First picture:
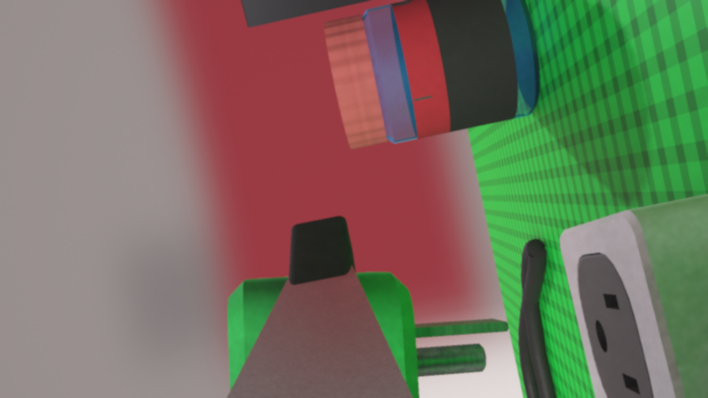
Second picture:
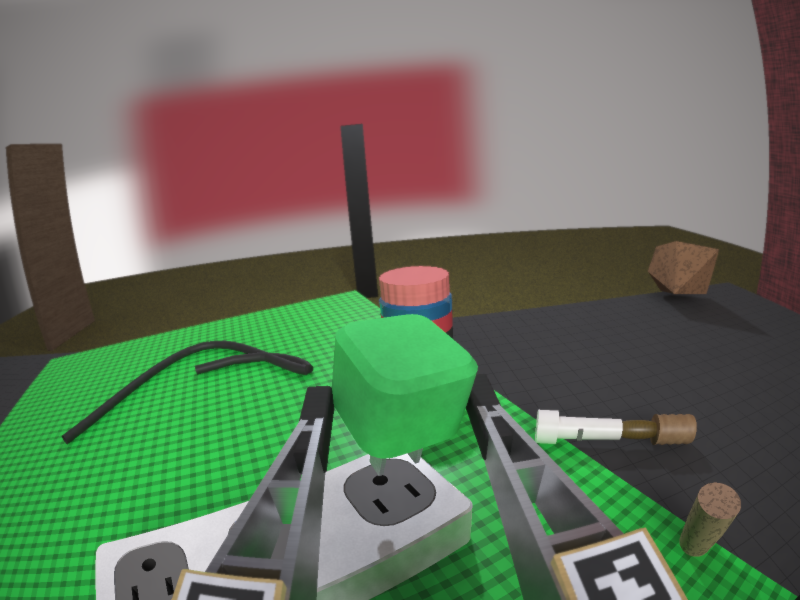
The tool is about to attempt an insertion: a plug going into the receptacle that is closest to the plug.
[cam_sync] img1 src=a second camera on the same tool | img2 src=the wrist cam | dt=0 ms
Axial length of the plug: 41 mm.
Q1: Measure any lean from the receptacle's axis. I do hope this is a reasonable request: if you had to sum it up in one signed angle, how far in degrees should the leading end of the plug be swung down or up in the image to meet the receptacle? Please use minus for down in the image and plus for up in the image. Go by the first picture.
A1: +6°

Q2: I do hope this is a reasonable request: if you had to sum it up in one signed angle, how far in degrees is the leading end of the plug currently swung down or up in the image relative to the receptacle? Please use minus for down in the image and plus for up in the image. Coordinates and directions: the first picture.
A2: -6°

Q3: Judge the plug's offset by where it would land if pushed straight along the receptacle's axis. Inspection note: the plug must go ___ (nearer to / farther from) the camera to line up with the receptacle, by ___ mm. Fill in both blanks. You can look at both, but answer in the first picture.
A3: Farther from, 2 mm

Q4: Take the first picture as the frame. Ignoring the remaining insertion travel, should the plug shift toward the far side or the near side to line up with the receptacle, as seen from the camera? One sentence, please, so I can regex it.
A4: It should shift toward the far side.

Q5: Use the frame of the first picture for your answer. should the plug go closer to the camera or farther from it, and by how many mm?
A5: farther from the camera, 2 mm

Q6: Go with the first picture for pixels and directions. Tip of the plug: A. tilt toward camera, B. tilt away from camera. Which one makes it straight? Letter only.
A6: A

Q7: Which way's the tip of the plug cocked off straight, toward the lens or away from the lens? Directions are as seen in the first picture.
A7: Away
